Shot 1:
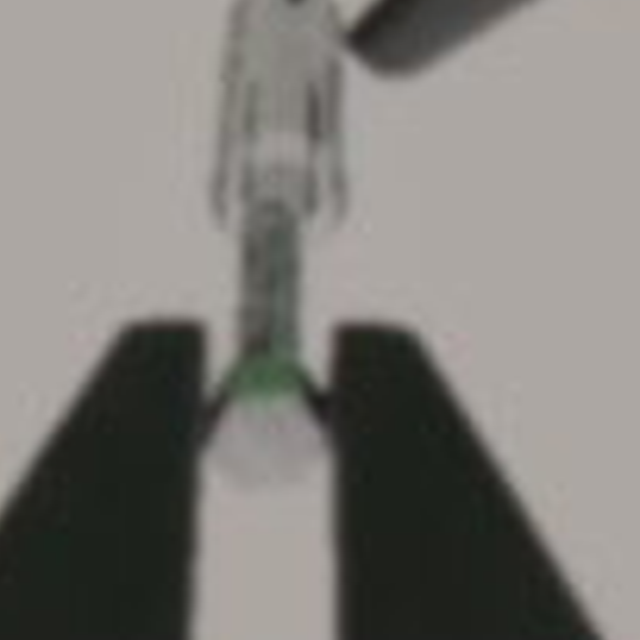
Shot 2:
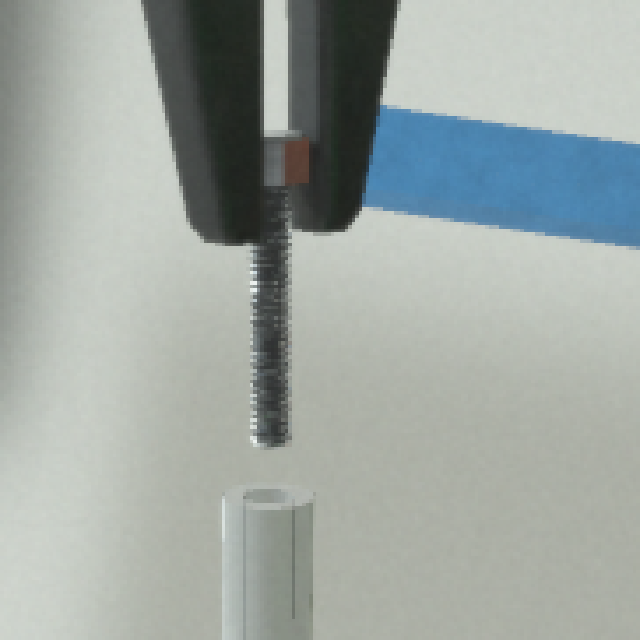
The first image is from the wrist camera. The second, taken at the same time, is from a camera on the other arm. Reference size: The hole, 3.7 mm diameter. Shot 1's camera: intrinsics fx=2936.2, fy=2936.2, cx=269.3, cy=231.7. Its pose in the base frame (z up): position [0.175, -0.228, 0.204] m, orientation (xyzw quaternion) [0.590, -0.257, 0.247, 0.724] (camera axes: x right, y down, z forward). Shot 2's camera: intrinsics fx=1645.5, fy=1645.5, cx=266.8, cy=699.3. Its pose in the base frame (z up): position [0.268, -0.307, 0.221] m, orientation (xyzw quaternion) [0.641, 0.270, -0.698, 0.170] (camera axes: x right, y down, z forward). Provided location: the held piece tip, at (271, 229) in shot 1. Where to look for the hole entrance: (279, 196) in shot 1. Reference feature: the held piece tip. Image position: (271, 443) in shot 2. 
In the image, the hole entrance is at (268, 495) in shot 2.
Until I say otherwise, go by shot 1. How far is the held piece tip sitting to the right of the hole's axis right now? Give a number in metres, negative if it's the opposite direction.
-0.0003

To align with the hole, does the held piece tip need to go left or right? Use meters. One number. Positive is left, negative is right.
-0.0003

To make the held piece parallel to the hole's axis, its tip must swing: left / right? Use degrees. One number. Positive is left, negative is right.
-0.5
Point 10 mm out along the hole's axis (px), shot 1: (276, 285)
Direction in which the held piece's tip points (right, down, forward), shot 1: [0.01, -0.41, 0.91]
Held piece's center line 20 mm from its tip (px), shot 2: (269, 145)
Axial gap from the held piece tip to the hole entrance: 0.0038 m
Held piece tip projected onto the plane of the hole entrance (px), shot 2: (271, 494)
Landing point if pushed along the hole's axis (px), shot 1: (272, 196)
